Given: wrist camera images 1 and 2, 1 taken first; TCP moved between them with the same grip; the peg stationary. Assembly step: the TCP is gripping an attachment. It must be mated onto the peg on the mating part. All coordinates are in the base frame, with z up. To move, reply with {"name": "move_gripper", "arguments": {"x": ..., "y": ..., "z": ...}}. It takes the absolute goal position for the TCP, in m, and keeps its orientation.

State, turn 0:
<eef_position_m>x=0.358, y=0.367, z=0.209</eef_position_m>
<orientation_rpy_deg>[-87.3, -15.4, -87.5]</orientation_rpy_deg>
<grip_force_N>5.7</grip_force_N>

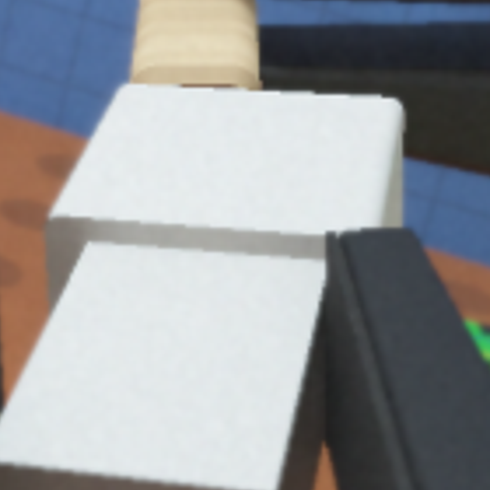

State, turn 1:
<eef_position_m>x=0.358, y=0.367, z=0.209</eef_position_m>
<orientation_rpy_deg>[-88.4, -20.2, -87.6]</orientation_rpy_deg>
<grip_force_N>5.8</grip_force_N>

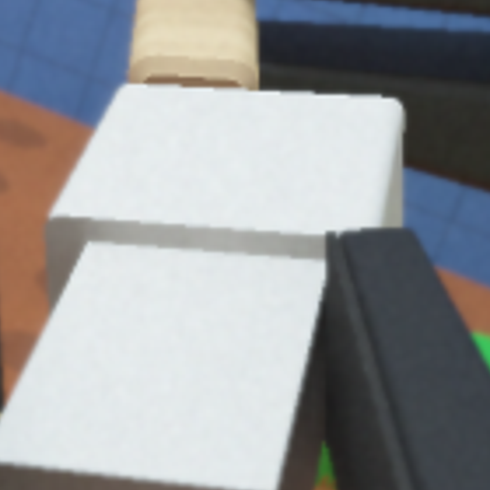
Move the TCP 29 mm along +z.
{"name": "move_gripper", "arguments": {"x": 0.358, "y": 0.367, "z": 0.238}}

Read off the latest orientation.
[-88.4, -20.2, -87.6]
